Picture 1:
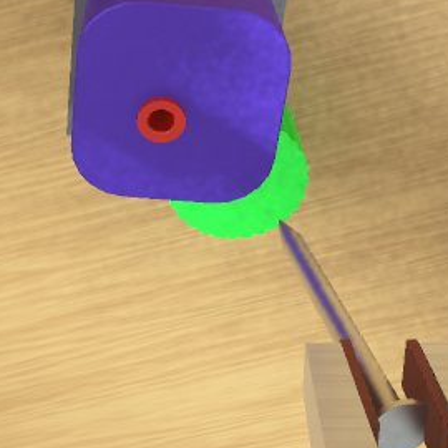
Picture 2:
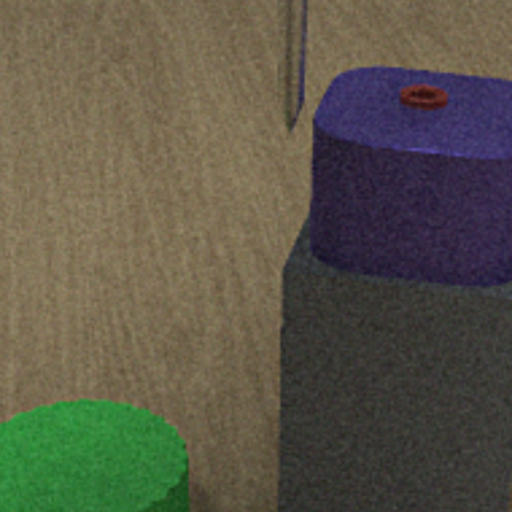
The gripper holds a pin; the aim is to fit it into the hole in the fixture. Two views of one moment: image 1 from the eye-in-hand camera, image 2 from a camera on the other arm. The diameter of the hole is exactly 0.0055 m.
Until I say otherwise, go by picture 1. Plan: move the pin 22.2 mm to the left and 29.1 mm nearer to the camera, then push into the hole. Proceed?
Not yet. Tilt the pin's back end 11 degrees to the left, pivoting on its tip. Then make that move, and push it straight in.
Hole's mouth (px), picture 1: [161, 121]
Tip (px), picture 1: [279, 220]
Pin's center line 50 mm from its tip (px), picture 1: [382, 399]
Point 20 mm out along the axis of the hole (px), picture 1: [162, 176]
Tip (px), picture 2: [290, 132]
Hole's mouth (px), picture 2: [424, 93]
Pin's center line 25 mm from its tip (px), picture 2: [293, 14]
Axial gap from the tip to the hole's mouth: 0.2 mm
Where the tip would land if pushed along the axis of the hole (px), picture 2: [290, 133]
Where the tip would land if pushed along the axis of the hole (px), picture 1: [279, 220]
